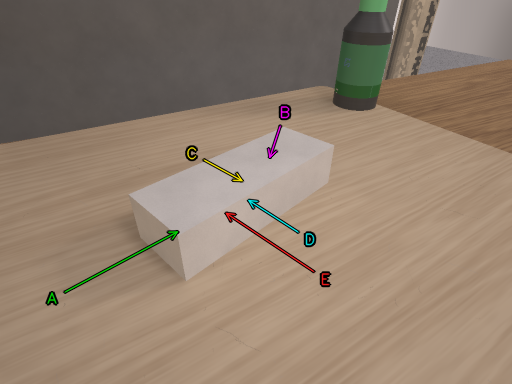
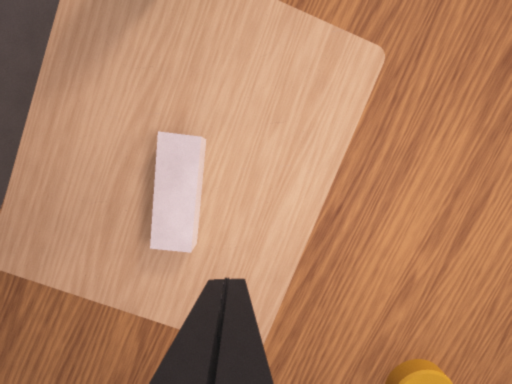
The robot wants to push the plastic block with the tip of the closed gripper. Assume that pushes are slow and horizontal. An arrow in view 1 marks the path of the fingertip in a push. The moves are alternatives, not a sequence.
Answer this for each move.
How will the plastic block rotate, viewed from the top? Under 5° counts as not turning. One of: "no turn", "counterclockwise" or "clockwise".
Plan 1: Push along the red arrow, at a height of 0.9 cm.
clockwise
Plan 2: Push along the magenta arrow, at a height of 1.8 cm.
clockwise
